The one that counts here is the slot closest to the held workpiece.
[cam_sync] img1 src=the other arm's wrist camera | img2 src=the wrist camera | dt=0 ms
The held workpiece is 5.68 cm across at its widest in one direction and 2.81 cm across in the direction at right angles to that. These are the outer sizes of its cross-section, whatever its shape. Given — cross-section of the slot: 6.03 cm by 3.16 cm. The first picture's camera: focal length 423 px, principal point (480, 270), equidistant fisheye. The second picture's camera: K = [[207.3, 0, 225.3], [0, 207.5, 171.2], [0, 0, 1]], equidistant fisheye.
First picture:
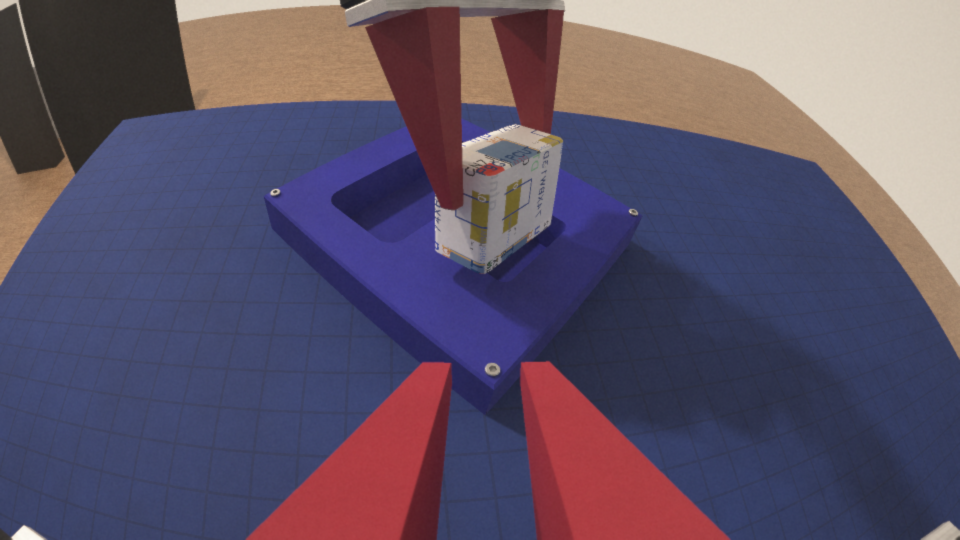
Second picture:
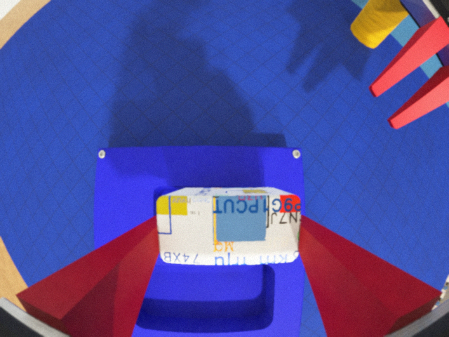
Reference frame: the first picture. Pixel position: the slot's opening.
(515, 236)
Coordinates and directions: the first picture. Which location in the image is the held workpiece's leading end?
(496, 236)
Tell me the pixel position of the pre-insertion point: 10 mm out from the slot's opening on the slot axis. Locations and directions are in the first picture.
(519, 222)
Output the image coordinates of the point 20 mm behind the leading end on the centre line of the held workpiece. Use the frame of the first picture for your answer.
(499, 198)
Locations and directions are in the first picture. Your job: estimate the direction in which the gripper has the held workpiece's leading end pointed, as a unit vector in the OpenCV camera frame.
[-0.05, 0.79, 0.61]
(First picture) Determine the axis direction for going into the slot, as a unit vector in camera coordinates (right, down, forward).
[-0.13, 0.67, 0.73]
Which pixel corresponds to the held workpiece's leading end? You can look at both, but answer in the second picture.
(228, 211)
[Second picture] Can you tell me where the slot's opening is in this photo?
(198, 210)
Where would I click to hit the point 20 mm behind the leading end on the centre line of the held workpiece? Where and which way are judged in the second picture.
(228, 218)
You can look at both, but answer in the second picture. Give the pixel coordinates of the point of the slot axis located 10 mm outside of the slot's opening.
(197, 210)
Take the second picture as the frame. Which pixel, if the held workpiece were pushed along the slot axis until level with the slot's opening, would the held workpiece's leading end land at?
(227, 210)
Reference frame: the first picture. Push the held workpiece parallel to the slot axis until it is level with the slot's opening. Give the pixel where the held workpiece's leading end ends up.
(492, 254)
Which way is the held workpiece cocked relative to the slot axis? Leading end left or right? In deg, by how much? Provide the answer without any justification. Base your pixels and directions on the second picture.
5° right
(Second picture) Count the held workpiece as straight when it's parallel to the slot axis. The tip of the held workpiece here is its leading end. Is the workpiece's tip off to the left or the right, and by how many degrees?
The right, 5°
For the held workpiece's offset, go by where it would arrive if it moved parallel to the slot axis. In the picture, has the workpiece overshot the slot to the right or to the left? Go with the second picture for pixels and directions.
It has overshot to the right.
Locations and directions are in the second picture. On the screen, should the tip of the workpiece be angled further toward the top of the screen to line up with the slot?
No
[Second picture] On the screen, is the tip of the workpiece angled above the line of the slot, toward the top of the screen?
Yes
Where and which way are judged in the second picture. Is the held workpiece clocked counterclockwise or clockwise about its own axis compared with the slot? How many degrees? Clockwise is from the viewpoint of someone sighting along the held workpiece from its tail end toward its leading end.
0°
